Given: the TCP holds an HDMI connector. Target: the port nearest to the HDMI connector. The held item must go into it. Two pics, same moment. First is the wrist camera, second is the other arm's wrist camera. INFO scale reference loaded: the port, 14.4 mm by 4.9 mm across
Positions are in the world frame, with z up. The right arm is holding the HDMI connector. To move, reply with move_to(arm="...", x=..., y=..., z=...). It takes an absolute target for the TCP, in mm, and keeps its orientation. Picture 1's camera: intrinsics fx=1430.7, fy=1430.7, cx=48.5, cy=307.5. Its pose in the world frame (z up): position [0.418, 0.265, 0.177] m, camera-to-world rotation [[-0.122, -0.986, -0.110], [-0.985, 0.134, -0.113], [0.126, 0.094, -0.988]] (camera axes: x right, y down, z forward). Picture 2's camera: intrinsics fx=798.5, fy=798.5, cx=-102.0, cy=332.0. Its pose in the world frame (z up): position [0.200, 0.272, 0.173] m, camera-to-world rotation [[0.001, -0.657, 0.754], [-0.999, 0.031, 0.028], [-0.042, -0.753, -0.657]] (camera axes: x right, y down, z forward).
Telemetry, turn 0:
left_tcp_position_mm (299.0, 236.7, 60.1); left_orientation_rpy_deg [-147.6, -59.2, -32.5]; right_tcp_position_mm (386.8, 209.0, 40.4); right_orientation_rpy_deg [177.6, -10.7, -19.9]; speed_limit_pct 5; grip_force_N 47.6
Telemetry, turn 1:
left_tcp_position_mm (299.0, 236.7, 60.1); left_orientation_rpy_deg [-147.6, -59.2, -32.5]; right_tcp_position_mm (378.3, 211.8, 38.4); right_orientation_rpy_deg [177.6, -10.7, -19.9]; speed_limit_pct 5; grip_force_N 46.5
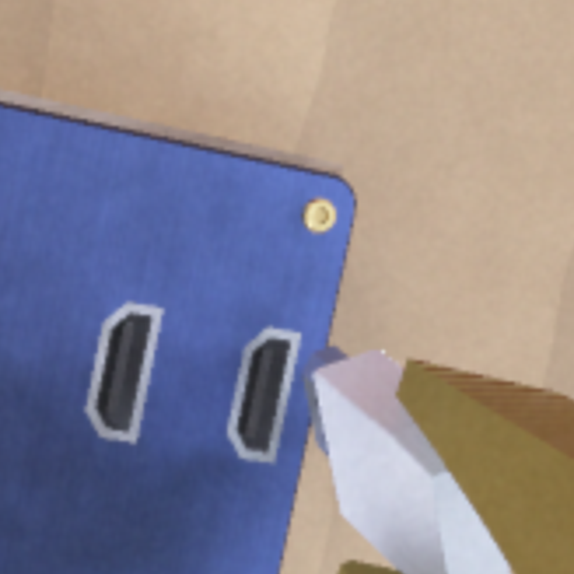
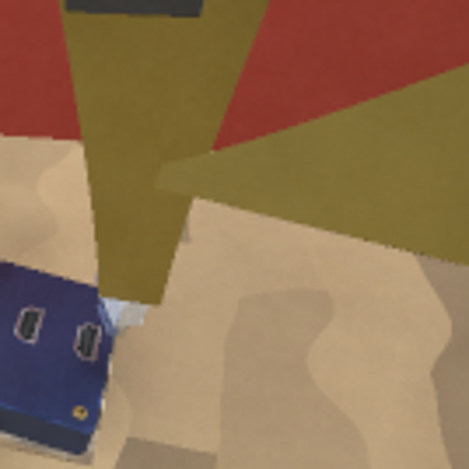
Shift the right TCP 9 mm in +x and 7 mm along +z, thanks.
move_to(arm="right", x=387.3, y=211.8, z=45.4)
